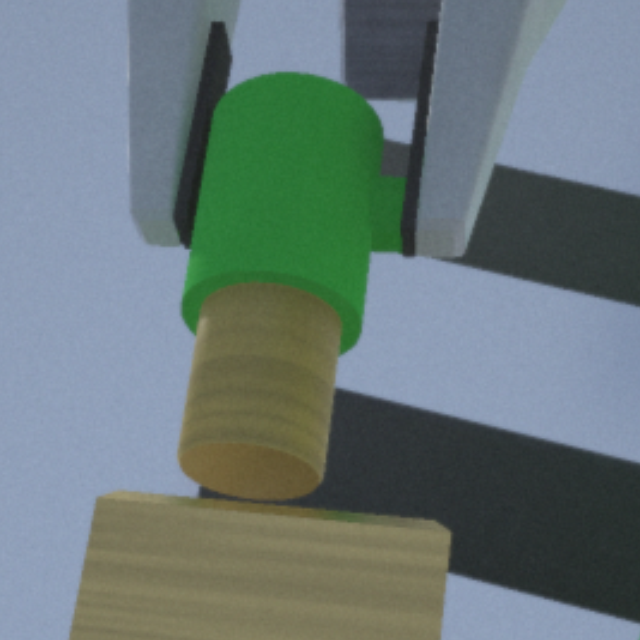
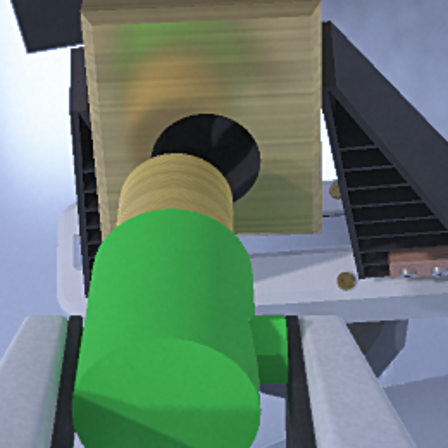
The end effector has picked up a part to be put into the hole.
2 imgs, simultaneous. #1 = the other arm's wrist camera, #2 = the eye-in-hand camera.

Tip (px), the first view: x=249, y=473
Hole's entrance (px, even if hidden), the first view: x=280, y=548
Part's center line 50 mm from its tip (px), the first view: x=297, y=134
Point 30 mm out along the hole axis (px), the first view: x=311, y=331
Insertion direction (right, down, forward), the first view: [-0.15, 0.95, -0.28]
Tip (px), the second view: x=176, y=200
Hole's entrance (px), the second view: x=205, y=162
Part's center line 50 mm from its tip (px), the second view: x=166, y=414
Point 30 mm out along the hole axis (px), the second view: x=207, y=265
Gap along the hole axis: 9 mm
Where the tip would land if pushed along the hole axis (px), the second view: x=177, y=172
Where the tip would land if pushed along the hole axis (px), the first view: x=238, y=539
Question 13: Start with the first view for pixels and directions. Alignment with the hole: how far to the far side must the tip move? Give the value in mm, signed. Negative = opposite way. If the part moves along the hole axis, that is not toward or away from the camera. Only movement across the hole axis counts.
1
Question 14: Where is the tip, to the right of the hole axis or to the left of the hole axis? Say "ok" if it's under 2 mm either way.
Left
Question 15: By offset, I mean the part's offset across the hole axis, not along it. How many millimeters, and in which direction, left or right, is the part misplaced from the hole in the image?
5 mm, left
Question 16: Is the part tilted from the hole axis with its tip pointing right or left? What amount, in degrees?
Right, 0.7 degrees
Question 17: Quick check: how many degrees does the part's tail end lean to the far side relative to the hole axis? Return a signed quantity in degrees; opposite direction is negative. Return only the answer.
0.2
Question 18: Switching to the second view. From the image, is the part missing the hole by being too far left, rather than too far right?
Yes
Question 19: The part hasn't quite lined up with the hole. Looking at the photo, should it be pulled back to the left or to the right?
It should be pulled back to the right.
